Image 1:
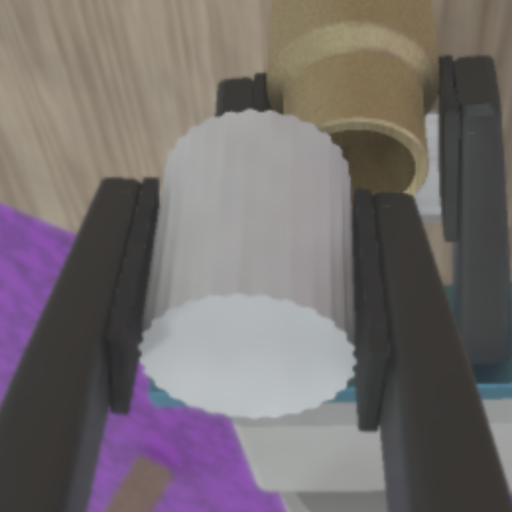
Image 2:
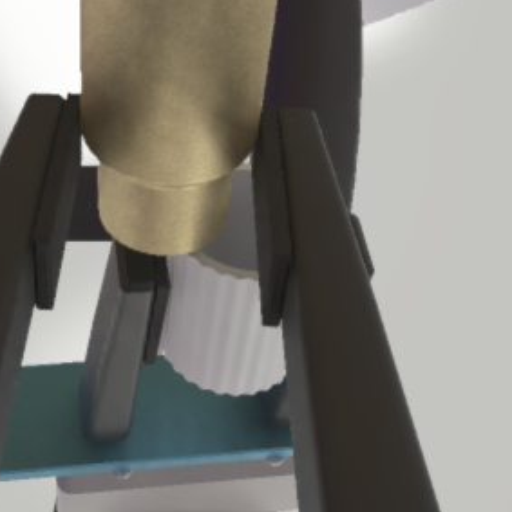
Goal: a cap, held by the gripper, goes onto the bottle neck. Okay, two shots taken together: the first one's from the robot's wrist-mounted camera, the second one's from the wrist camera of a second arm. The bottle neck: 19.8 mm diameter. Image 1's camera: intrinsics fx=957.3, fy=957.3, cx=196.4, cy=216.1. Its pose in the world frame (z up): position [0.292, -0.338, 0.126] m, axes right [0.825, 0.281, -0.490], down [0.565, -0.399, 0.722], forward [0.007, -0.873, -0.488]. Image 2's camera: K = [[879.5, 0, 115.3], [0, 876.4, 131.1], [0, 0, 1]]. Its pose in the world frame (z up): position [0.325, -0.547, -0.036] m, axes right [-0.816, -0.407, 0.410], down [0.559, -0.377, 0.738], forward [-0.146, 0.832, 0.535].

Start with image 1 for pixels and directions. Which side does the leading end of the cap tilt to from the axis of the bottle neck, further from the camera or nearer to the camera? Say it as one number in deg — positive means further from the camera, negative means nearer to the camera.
+3.2
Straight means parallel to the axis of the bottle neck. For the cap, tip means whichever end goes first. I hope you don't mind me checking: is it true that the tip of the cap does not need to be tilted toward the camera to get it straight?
No
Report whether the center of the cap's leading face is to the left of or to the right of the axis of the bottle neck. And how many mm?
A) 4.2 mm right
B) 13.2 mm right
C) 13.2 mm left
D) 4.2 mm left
C
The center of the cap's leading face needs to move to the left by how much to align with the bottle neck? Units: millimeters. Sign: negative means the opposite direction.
-13.2
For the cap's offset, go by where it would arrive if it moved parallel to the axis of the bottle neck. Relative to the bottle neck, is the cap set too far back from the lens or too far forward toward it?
Too far back from the lens, 0.8 mm.
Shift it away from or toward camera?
Toward
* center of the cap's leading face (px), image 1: (256, 179)
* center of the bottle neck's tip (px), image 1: (354, 171)
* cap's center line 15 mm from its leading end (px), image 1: (251, 263)
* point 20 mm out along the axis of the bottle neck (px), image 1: (358, 293)
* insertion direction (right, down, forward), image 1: [0.08, -0.77, 0.63]
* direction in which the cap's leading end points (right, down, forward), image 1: [0.08, -0.73, 0.67]
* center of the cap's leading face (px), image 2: (248, 217)
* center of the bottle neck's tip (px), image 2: (163, 210)
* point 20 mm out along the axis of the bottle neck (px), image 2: (157, 297)
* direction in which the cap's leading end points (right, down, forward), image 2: [0.02, -0.75, -0.66]
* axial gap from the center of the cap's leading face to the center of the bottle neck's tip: 0.9 mm
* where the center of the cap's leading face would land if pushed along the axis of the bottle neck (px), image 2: (249, 213)
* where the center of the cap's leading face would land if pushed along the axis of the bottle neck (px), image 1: (256, 174)
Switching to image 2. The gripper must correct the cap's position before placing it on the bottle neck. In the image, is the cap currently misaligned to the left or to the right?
To the right
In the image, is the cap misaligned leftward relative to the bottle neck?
No
